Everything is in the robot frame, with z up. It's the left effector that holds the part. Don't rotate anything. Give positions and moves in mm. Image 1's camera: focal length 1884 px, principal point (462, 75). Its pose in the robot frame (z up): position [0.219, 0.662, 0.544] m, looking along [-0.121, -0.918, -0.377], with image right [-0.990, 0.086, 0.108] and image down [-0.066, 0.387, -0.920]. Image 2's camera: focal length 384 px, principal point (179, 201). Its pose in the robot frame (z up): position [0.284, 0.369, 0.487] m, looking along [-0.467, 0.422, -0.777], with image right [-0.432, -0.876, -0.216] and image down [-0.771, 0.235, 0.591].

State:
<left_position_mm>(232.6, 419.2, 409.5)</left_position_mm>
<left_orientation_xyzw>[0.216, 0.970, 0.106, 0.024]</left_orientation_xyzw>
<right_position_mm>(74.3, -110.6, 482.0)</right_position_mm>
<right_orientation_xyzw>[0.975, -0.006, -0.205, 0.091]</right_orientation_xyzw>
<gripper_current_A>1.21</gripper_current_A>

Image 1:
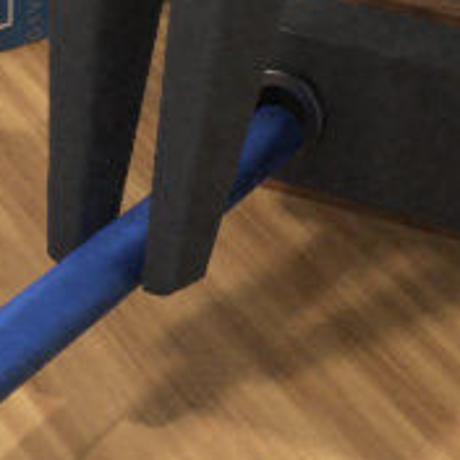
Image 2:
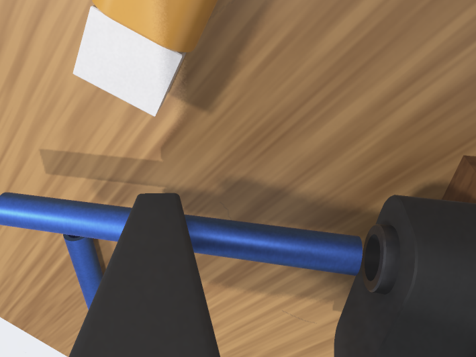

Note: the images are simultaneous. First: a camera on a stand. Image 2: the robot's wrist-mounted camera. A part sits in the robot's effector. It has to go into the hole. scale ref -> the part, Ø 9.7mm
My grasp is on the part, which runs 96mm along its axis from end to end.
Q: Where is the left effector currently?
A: (232.6, 419.2, 409.5)
